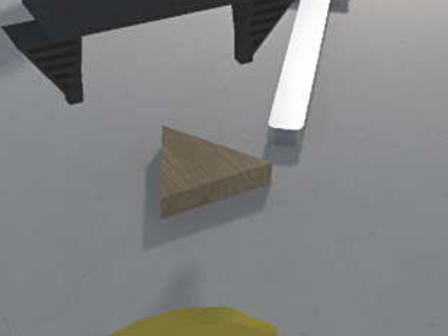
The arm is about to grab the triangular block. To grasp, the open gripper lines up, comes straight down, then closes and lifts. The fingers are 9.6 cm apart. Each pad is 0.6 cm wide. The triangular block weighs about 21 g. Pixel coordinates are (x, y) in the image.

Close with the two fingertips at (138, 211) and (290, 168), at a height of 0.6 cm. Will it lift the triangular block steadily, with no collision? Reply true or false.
true
